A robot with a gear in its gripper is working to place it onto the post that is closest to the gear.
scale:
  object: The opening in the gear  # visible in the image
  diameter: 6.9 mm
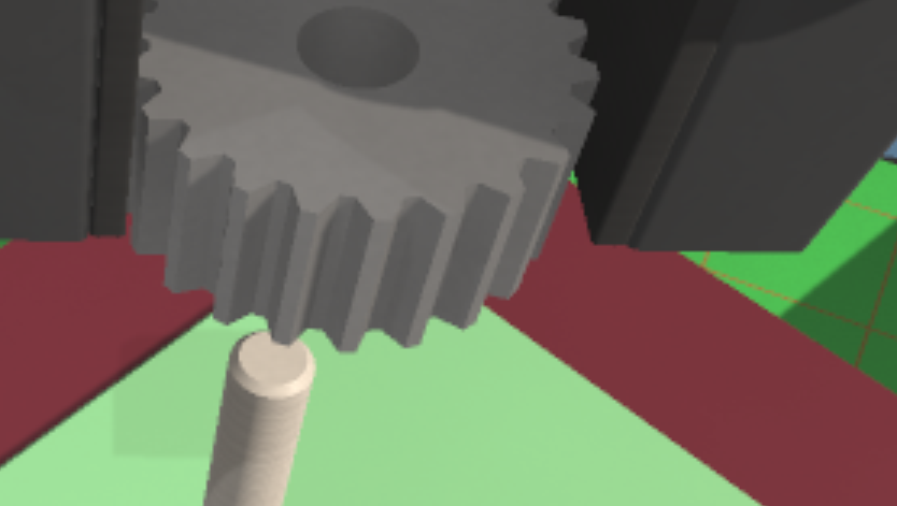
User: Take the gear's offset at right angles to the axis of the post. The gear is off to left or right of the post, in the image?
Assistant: Right

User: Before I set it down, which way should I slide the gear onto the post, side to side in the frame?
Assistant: Left

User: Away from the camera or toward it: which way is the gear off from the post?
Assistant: toward

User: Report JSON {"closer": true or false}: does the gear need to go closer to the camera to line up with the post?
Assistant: {"closer": false}

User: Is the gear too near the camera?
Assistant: Yes
